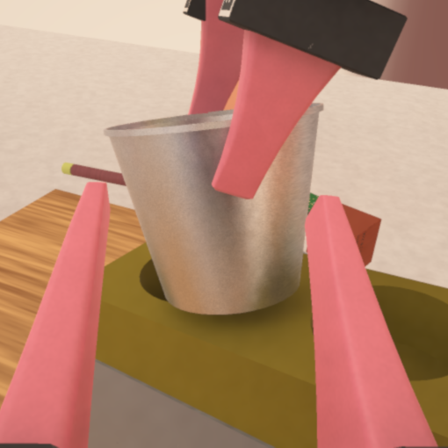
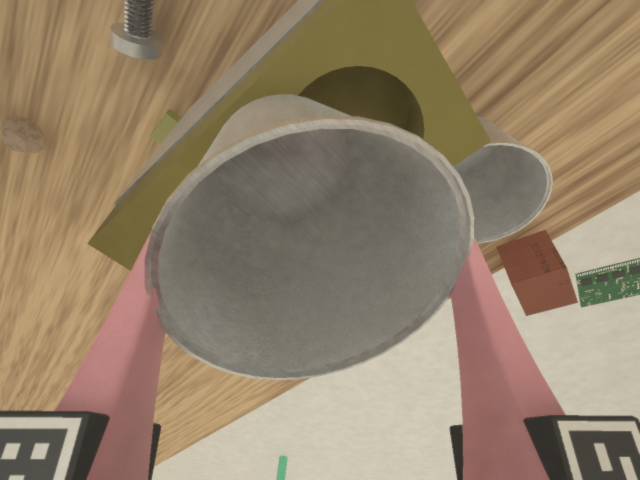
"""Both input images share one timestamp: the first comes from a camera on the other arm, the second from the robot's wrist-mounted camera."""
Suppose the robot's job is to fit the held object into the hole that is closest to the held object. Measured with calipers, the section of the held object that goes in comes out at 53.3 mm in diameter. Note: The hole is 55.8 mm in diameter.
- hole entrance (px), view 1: (201, 270)
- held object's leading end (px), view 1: (232, 285)
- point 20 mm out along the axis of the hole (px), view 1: (198, 229)
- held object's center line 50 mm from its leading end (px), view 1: (217, 160)
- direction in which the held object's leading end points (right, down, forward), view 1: [0.11, 0.97, 0.22]
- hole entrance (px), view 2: (353, 142)
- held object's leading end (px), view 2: (283, 165)
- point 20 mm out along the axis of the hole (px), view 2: (360, 164)
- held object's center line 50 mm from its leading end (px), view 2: (308, 241)
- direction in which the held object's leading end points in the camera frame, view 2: [-0.22, -0.58, 0.78]
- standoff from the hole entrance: 6.2 mm
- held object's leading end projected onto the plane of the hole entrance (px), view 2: (284, 158)
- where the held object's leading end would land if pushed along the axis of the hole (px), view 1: (232, 298)
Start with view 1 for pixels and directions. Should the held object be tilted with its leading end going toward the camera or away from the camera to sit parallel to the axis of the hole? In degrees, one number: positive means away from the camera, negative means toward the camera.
10
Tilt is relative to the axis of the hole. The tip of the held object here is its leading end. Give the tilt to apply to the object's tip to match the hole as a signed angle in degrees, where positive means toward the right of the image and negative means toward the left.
-2°
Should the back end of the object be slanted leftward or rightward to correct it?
It should be slanted rightward.
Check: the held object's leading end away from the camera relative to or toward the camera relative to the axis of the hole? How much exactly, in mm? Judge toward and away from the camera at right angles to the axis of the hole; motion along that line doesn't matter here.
toward, 25.3 mm
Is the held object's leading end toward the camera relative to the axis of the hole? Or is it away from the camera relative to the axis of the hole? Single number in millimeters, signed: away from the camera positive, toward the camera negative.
-25.3
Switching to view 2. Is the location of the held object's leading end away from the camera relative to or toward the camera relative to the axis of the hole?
away
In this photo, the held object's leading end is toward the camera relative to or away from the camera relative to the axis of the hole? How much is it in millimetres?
away, 3.6 mm
